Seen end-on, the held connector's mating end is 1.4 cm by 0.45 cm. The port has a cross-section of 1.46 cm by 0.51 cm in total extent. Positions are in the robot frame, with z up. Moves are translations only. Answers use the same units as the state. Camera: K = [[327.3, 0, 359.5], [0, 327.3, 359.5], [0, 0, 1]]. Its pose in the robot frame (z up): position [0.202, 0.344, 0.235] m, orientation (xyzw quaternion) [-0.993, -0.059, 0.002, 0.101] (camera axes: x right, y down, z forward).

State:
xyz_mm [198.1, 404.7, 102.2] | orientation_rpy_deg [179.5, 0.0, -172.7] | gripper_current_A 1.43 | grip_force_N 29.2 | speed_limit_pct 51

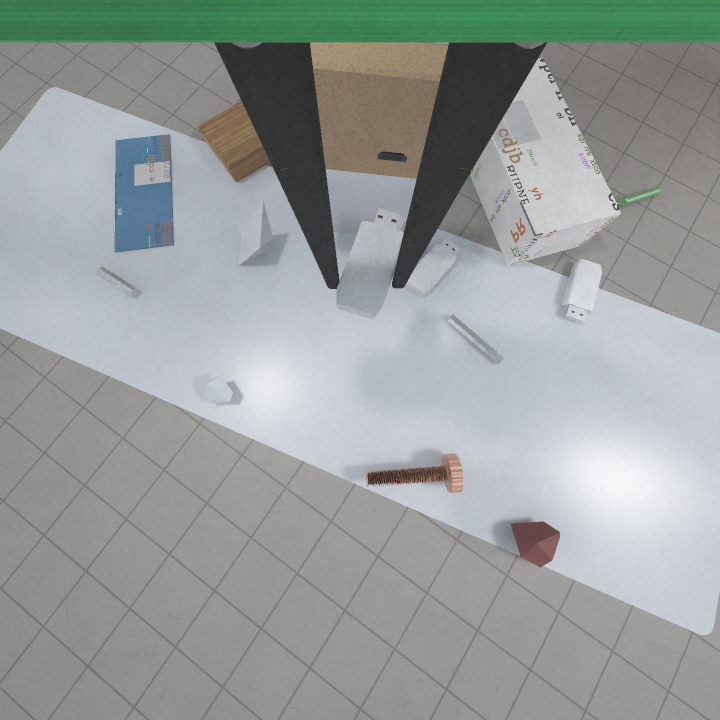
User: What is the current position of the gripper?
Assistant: [198.1, 404.7, 102.2]

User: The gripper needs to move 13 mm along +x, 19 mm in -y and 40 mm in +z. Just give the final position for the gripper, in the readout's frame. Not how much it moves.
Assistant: [211.1, 385.7, 142.2]
